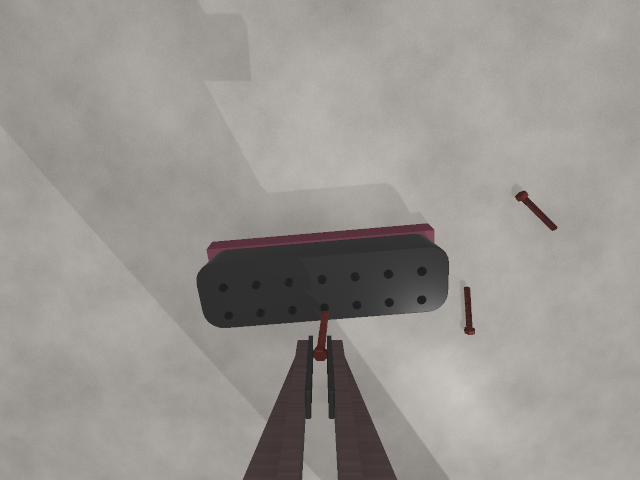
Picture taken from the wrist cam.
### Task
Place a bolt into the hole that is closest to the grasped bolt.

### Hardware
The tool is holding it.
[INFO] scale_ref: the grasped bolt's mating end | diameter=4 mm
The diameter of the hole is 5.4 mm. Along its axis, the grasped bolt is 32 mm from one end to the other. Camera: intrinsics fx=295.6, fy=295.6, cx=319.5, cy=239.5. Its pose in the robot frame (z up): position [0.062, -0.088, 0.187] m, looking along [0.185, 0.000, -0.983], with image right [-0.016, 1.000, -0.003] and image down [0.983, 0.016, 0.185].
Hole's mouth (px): (324, 307)
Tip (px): (325, 313)
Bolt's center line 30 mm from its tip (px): (320, 352)
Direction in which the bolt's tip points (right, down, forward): [0.09, -0.38, 0.92]
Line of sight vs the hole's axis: 28.8°
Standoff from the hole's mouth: 0.0004 m
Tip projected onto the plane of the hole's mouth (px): (325, 313)
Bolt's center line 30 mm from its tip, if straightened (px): (326, 347)
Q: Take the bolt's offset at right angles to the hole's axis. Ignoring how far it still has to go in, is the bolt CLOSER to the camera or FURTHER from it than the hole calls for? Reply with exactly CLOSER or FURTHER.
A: FURTHER
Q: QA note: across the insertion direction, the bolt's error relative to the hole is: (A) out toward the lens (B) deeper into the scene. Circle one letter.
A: B
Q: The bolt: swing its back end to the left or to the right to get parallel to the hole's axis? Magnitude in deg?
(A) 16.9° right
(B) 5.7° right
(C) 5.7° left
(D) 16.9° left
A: B
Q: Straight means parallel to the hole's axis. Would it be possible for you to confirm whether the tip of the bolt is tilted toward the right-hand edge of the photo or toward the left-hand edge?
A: It is tilted toward the right-hand edge.
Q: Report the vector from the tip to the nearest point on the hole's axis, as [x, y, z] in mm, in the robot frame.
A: [-3.2, -0.3, 0.3]
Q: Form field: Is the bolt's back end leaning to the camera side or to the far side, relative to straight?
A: The back end leans 6.3° to the far side.
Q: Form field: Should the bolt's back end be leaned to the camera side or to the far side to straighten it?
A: The back end should be leaned 6.3° to the camera side.
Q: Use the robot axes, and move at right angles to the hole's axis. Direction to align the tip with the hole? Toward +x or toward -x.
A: -x
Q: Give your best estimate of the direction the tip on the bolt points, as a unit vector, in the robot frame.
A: [-0.20, 0.08, -0.98]
